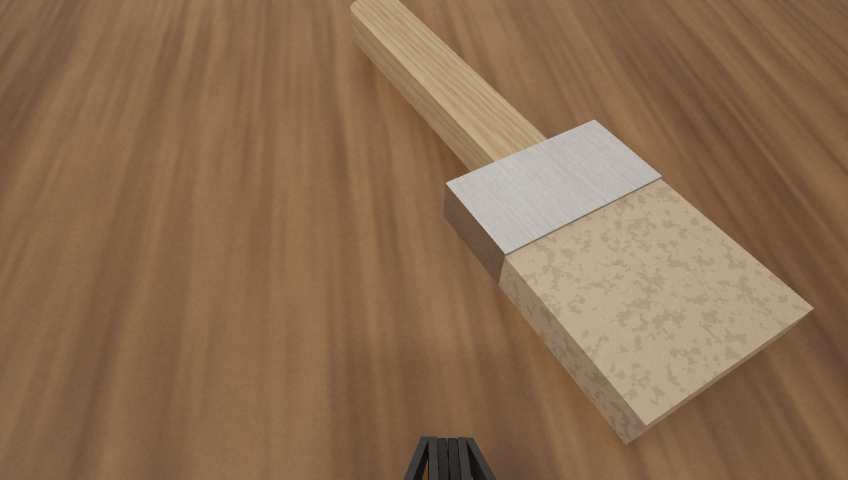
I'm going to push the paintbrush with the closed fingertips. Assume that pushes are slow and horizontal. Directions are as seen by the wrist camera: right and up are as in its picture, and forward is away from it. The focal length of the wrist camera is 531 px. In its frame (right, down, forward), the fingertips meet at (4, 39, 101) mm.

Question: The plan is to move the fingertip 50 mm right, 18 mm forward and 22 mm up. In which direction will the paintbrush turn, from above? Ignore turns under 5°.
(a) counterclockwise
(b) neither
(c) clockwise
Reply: a
